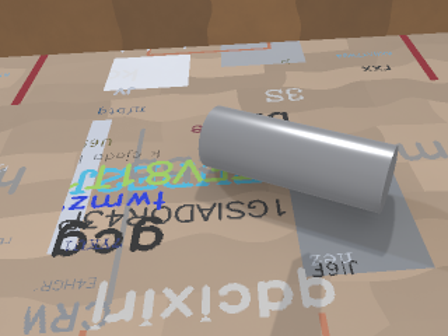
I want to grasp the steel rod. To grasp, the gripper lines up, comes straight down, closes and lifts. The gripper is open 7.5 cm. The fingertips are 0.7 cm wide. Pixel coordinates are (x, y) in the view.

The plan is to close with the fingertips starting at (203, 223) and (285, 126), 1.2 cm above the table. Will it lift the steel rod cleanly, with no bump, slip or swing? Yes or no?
Yes
